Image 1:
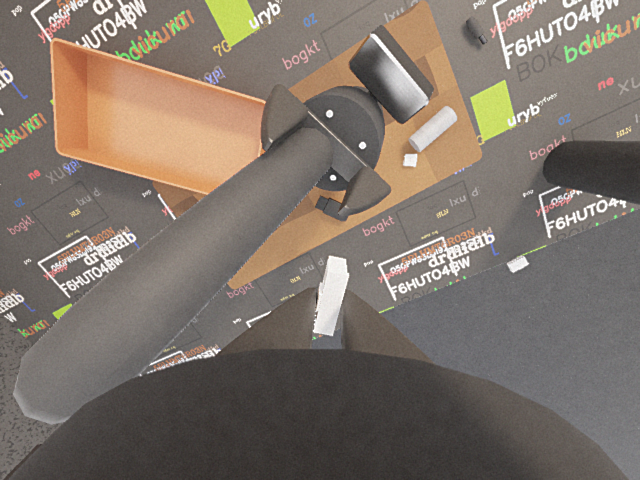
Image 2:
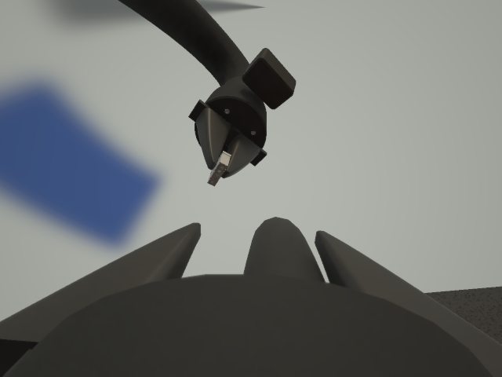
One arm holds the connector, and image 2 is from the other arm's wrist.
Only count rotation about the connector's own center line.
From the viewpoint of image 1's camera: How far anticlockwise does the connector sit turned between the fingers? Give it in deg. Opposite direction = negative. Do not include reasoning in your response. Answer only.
-9
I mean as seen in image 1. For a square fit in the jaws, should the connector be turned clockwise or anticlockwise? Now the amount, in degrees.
Anticlockwise, 9°
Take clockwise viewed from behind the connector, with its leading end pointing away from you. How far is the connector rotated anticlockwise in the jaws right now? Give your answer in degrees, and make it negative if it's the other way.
-9
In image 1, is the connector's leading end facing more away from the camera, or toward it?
Away
